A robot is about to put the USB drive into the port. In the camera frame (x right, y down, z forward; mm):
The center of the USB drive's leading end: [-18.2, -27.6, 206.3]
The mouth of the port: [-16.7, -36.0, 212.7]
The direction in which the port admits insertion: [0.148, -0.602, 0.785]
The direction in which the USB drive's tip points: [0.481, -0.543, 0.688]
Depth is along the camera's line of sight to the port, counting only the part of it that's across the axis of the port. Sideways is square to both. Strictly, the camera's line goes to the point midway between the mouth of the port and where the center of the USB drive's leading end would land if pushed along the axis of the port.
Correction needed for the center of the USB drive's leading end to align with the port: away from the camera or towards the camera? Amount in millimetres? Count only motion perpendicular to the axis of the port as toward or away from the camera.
towards, 2.5 mm
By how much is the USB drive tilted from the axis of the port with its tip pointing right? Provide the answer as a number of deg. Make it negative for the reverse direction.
+18
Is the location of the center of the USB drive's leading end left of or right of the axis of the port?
right
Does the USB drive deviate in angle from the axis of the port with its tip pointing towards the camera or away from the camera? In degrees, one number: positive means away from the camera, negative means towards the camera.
-9
